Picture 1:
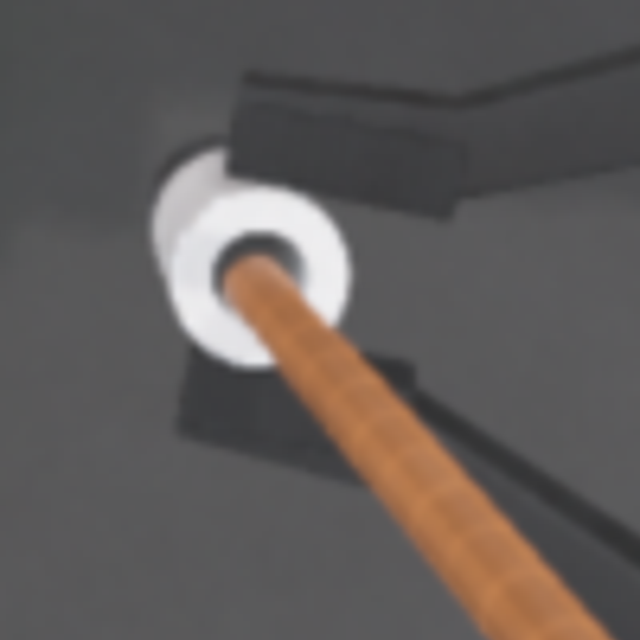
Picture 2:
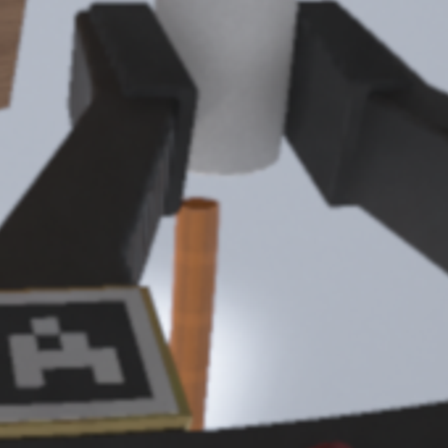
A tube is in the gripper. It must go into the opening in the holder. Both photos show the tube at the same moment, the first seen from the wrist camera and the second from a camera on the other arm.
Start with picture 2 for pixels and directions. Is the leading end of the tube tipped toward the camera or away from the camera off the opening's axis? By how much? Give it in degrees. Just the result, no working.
away, 6 deg

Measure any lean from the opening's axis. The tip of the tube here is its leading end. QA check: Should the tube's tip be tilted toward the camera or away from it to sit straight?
The tip should be tilted 6° toward the camera.

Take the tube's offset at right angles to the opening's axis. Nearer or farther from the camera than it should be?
farther

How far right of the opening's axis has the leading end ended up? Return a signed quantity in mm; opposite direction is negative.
-1.2

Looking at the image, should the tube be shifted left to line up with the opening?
No

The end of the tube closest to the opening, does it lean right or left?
It leans left.

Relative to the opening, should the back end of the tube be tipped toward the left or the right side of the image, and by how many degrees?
Toward the left side, 4 degrees
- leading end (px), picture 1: (254, 286)
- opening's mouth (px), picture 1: (260, 278)
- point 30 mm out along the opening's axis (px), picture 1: (290, 337)
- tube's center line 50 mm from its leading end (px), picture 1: (369, 423)
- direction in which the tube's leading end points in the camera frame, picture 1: [-0.12, -0.33, 0.93]
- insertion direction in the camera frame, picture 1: [-0.01, -0.29, 0.96]
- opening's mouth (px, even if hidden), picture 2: (212, 150)
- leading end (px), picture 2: (198, 203)
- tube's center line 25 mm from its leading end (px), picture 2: (189, 352)
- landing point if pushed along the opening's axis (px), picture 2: (204, 146)
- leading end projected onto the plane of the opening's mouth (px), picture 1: (246, 270)

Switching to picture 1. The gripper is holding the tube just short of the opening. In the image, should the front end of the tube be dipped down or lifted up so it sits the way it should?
down

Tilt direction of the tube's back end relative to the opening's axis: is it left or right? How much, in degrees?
right, 6 deg
